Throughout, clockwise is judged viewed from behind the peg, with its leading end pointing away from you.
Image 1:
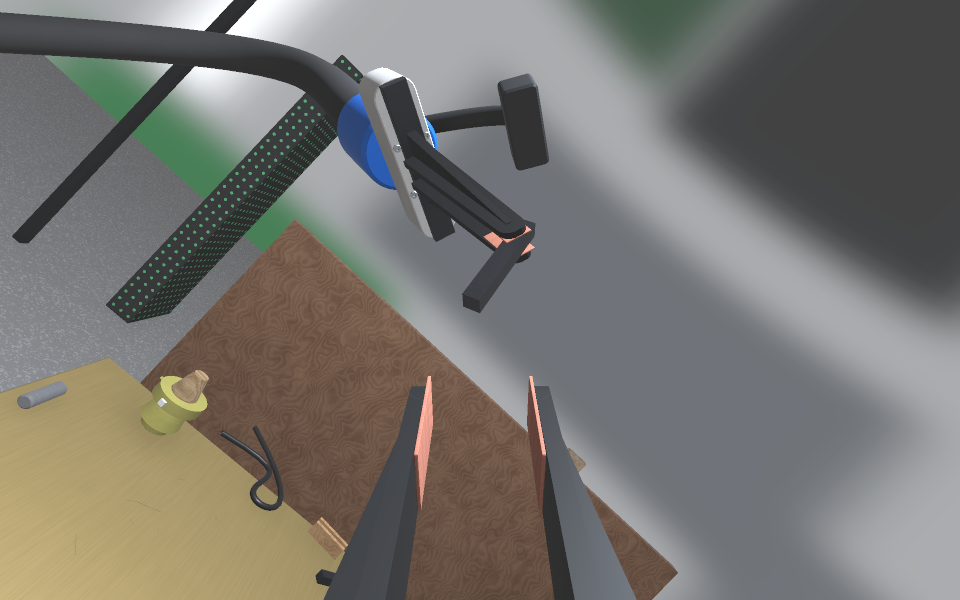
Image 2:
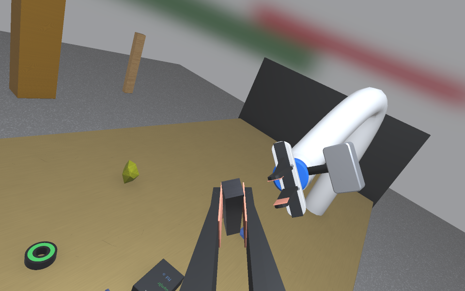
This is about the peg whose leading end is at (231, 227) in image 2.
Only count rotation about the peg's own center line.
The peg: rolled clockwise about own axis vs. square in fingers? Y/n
No
